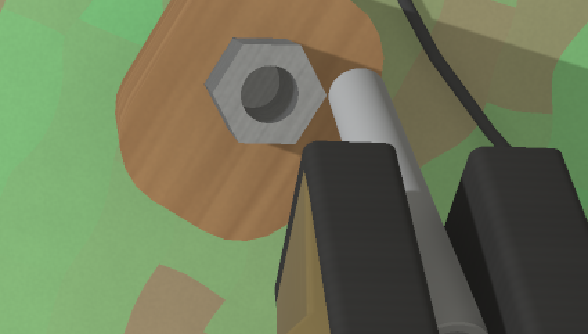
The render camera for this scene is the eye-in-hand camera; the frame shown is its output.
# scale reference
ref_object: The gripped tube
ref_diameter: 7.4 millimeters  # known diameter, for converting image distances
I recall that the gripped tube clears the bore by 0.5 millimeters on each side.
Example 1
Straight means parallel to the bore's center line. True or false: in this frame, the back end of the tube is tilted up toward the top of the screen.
False
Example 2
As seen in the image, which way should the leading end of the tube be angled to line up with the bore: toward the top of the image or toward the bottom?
bottom
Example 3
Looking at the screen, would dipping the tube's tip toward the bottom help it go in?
Yes
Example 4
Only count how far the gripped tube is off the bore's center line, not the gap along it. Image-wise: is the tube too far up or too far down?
Too far up
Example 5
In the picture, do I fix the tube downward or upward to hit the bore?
Fix it downward in the picture.
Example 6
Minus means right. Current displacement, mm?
-8.7 mm
